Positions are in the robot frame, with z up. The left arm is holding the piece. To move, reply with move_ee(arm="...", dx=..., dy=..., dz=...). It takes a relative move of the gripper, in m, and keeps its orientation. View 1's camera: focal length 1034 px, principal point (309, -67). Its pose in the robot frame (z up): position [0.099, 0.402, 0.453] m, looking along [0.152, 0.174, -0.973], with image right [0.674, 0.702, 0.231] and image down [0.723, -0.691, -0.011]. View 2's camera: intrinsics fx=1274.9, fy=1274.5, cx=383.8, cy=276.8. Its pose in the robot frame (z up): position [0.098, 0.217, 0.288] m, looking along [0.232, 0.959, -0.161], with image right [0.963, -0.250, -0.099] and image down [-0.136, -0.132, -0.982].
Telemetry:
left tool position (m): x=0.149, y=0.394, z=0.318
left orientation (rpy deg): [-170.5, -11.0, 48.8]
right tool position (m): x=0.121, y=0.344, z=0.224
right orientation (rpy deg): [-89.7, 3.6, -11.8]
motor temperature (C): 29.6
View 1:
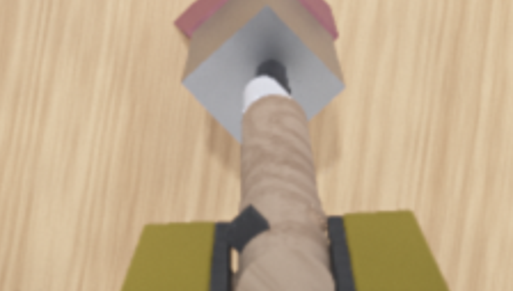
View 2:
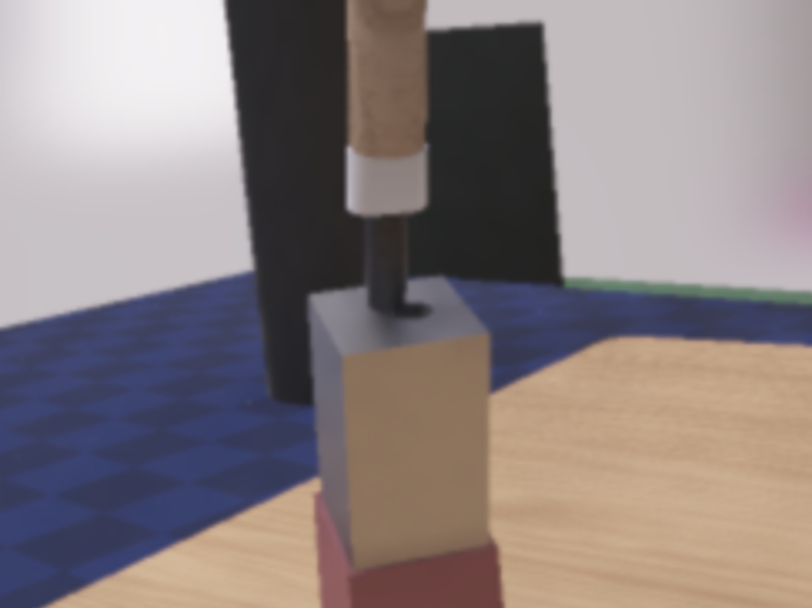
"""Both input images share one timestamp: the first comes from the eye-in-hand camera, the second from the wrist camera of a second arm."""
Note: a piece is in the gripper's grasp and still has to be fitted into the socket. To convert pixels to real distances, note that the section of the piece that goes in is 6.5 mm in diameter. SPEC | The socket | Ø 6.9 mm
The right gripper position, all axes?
x=0.121, y=0.344, z=0.224
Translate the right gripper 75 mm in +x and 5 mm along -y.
move_ee(arm="right", dx=0.075, dy=-0.005, dz=0.000)
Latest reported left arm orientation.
[-170.5, -11.0, 48.8]
